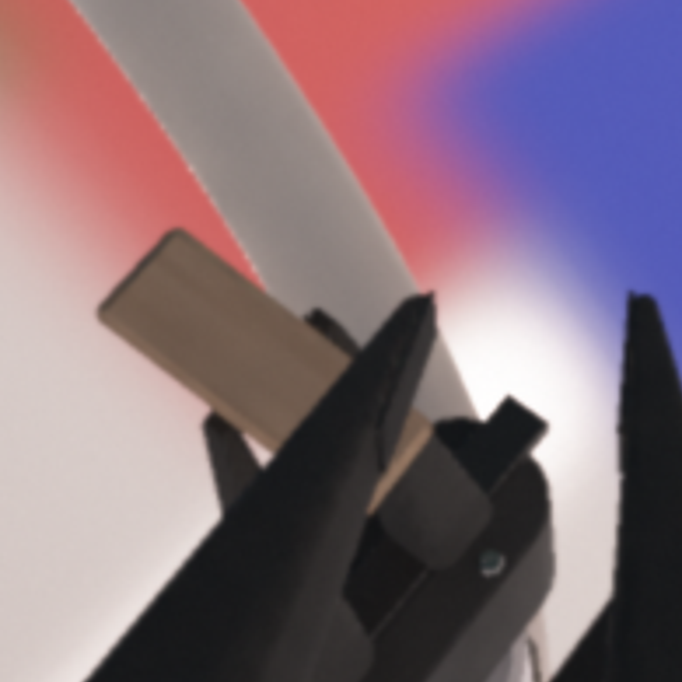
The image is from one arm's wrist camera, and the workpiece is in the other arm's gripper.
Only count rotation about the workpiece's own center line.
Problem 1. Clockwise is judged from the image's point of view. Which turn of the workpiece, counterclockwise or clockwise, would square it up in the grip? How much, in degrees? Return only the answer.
4 deg clockwise
